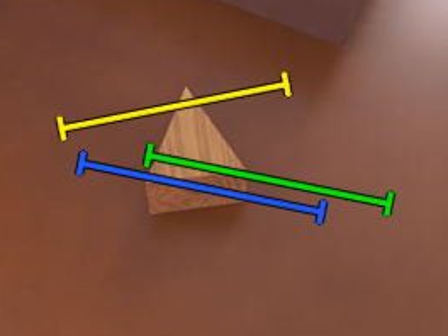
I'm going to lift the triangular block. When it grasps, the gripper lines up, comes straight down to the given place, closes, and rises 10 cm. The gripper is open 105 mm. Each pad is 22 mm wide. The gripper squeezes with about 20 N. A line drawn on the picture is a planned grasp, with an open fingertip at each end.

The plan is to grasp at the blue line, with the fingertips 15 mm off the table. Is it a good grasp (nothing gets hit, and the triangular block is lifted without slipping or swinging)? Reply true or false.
true
